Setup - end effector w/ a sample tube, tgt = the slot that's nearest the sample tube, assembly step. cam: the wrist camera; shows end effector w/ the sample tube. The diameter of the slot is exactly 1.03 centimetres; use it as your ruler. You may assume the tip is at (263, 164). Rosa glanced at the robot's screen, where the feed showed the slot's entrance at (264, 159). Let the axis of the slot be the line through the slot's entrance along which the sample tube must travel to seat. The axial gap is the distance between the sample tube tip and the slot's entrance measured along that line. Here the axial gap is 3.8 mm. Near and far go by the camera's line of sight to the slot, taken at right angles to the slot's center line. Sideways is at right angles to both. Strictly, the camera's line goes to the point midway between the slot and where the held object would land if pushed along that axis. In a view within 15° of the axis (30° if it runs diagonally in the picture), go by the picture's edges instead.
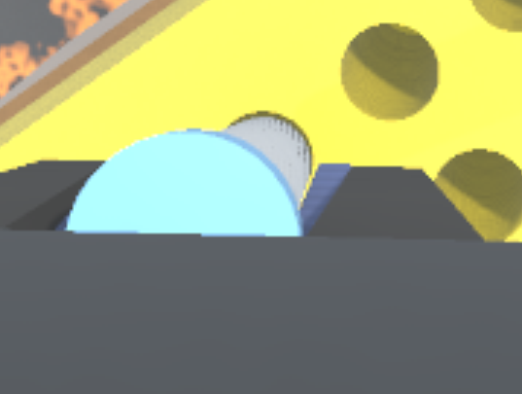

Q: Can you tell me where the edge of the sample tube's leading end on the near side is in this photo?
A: (283, 126)
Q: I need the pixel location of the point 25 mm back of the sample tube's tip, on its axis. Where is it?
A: (252, 176)
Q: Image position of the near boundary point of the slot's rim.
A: (286, 116)
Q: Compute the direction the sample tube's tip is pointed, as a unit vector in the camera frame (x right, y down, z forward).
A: [-0.05, 0.12, 0.99]
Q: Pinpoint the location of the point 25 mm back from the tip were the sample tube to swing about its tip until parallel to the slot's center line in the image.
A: (224, 238)
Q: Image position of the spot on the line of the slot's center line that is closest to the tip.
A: (259, 169)
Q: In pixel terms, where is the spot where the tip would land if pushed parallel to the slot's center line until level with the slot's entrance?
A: (268, 154)
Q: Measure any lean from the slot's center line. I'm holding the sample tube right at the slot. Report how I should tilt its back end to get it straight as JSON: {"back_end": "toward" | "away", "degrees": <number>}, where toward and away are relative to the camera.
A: {"back_end": "away", "degrees": 14}
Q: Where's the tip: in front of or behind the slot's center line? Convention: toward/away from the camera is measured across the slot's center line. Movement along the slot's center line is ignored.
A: in front
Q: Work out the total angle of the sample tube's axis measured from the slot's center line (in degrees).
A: 14
